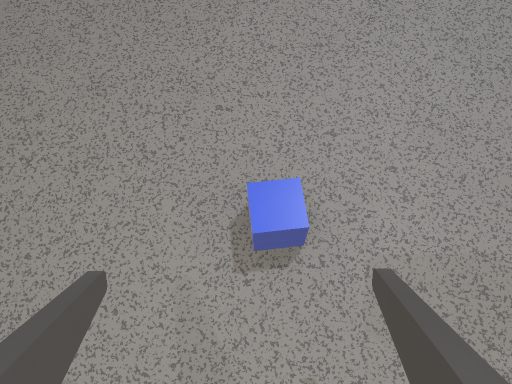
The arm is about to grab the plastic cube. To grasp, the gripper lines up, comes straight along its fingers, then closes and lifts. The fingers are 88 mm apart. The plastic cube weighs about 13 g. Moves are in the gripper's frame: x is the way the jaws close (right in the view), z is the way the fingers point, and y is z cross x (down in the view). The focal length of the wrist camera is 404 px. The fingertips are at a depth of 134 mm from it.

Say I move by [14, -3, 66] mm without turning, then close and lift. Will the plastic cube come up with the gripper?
Yes.

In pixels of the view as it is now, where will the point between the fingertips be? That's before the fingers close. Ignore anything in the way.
[273, 200]
